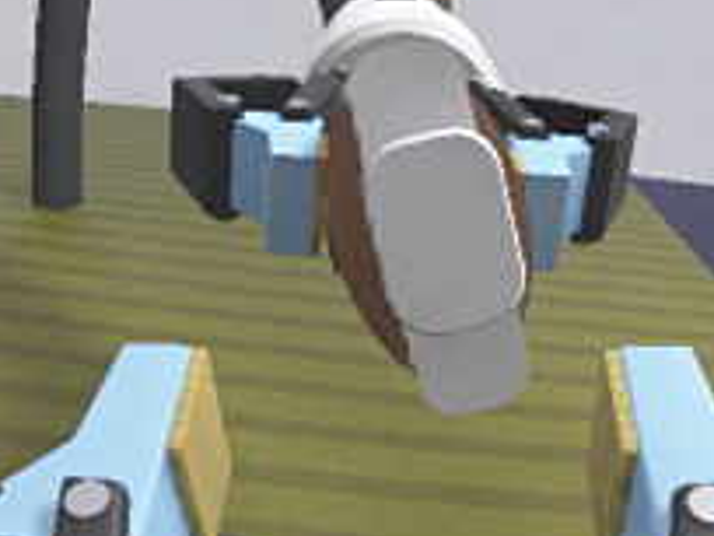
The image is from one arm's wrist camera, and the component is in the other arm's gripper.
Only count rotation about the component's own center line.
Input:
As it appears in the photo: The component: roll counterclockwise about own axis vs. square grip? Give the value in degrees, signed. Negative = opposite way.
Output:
17.7
